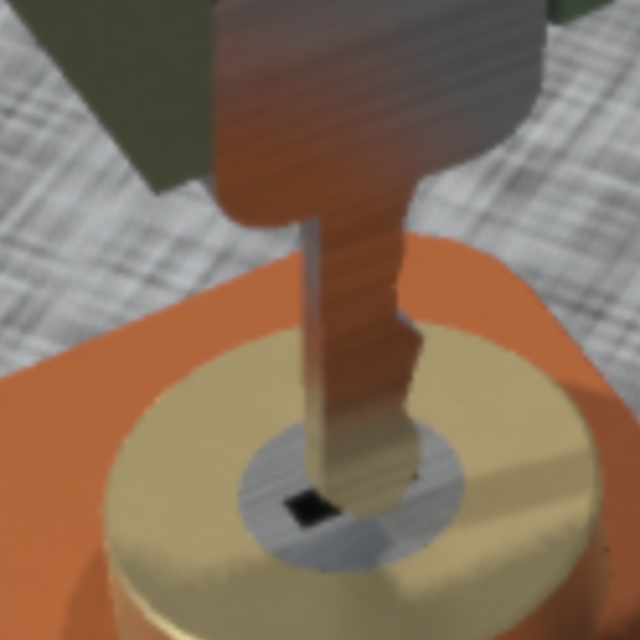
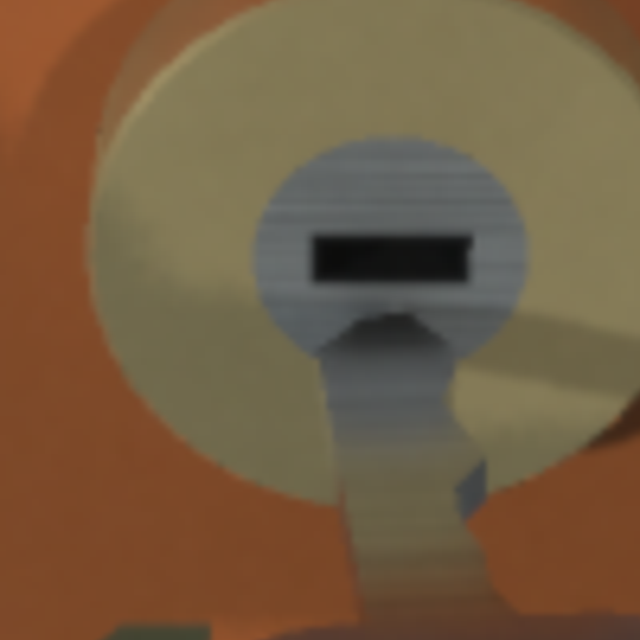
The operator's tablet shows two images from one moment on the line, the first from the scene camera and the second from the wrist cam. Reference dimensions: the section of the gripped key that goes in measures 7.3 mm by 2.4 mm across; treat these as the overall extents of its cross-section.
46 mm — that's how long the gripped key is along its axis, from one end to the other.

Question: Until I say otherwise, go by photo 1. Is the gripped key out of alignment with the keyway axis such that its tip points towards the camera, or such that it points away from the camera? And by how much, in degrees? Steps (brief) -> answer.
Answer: If it were straight, the gripped key would be seen about 44° from end-on
It's seen about 46° from end-on
Its tail end leans 46 - 44 = 2° away from the camera, so its tip points towards the camera
Answer: 2° towards
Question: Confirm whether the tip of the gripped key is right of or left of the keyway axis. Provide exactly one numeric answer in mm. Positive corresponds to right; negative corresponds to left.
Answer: 1.0
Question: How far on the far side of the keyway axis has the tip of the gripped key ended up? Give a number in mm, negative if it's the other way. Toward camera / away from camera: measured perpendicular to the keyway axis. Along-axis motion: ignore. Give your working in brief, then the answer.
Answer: Photo 1: tip at [370, 502], keyway at [351, 490]
Photo 2: tip at [386, 336], keyway at [390, 258]
Let g be the gap along the axis, d the offset away from photo 1's camera, and s the offset to the right in photo 1
s ≈ 1.0 mm
In photo 1 it looks -0.9 mm out along the axis: 0.7 g + 0.72 d = -0.9
In photo 2 it looks 3.7 mm out along the axis: 0.49 g - 0.78 d + 0.39 s = 3.7
Solving: g = 1.9 mm, d = -3.1 mm
Answer: -3.1
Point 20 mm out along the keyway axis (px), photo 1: [321, 247]
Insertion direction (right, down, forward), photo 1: [0.01, 0.75, 0.66]
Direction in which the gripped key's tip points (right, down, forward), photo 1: [-0.06, 0.78, 0.63]
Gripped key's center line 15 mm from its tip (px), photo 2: [426, 511]
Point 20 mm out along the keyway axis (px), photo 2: [405, 489]
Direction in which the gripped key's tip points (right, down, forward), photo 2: [-0.09, -0.41, 0.91]
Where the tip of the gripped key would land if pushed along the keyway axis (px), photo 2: [385, 316]
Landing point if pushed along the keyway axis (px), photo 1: [373, 525]
